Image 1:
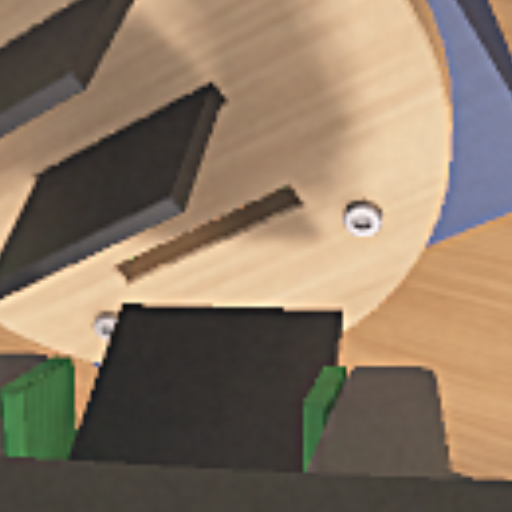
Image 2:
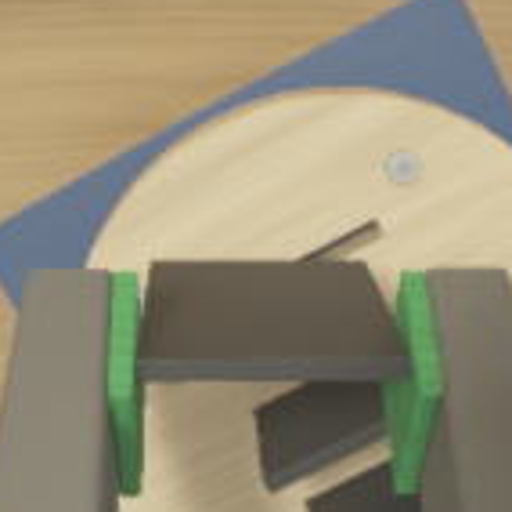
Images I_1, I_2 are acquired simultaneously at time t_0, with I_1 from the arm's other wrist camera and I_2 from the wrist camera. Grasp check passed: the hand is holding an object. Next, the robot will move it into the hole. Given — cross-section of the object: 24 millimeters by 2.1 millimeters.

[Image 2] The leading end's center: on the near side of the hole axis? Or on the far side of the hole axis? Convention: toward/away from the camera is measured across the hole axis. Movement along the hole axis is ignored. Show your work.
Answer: Image 2: leading end at (257, 267), hole at (289, 276)
Image 1: leading end at (231, 312), hole at (203, 237)
Let g be the gap along the axis, d the offset away from image 2's camera, and s the offset to the right in image 2
s ≈ -3.4 mm
In image 2 it looks -1.8 mm out along the axis: 0.29 g + 0.96 d + 0.04 s = -1.8
In image 1 it looks 6.9 mm out along the axis: 0.64 g - 0.65 d + 0.42 s = 6.9
Solving: g = 8.6 mm, d = -4.3 mm
=> near side
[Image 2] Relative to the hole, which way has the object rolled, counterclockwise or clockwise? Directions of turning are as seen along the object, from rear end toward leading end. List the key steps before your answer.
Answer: Across its leading end, its midline runs from (150, 268) to (364, 267)
Matched to the hole, that would run from (164, 317) to (353, 218)
So it's rolled about 28° clockwise
=> clockwise
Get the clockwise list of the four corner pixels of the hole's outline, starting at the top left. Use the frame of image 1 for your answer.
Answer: (113, 267), (288, 187), (301, 204), (126, 282)
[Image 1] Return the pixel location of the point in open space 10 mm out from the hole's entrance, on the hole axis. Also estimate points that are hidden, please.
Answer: (185, 295)
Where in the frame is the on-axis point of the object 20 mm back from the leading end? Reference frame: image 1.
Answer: (197, 452)
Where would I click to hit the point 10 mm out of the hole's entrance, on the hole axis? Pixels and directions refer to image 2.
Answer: (296, 301)
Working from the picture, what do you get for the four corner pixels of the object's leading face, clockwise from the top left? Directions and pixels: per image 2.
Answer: (150, 259), (364, 258), (363, 276), (150, 277)
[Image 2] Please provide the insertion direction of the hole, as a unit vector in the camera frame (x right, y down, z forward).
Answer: [-0.02, -0.38, 0.93]
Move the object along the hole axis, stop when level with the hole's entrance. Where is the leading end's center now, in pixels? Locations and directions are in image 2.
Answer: (254, 248)
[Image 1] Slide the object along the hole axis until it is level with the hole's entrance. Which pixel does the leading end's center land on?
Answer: (244, 262)
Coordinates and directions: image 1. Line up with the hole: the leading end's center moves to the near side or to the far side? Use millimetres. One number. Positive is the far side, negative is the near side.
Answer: -1.9
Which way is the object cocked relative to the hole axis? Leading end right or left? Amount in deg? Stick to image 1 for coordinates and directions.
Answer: 0 deg
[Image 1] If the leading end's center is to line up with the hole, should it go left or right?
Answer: left
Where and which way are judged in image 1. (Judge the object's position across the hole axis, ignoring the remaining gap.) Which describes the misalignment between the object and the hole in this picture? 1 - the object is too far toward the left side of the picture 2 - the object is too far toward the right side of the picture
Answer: 2
